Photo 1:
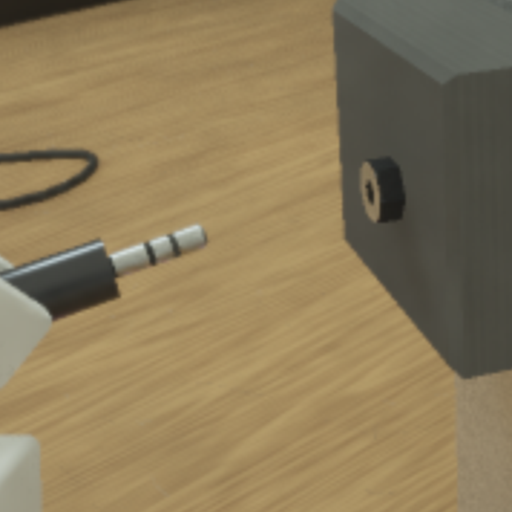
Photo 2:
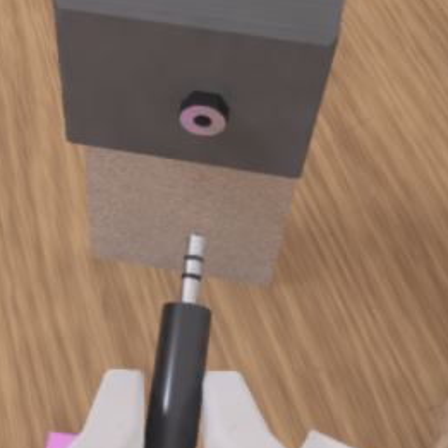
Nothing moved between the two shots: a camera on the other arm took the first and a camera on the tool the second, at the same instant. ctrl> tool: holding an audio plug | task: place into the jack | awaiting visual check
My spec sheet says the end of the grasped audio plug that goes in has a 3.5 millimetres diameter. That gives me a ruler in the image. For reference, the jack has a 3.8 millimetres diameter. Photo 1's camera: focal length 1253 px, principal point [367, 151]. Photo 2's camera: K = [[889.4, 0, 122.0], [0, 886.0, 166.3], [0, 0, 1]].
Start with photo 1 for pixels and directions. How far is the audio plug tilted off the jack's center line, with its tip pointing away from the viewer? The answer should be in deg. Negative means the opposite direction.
-1
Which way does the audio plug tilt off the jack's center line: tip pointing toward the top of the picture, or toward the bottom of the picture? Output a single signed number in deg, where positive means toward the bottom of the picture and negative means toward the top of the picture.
-10
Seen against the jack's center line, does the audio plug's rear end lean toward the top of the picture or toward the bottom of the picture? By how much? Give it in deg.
Down, 10°
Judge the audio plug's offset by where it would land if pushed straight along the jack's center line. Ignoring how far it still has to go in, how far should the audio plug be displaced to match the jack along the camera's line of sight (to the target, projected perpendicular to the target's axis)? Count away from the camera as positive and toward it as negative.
+2 mm
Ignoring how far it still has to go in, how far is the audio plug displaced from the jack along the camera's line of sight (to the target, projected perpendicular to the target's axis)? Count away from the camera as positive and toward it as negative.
-2 mm
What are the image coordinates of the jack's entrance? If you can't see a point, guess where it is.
[370, 192]
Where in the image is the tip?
[205, 234]
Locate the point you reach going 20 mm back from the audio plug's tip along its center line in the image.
[68, 282]
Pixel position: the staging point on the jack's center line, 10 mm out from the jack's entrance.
[306, 202]
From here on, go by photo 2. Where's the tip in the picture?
[196, 236]
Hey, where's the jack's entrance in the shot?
[202, 120]
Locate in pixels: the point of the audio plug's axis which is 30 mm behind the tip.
[175, 401]
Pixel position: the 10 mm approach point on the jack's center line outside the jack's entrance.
[194, 160]
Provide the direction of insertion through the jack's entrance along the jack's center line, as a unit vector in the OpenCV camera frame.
[0.20, -0.80, 0.57]
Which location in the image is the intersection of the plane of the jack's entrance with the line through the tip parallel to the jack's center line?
[216, 127]
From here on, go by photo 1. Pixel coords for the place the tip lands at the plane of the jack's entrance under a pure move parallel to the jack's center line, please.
[376, 206]
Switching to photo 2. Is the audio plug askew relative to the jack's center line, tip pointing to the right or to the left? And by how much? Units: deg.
Left, 3°
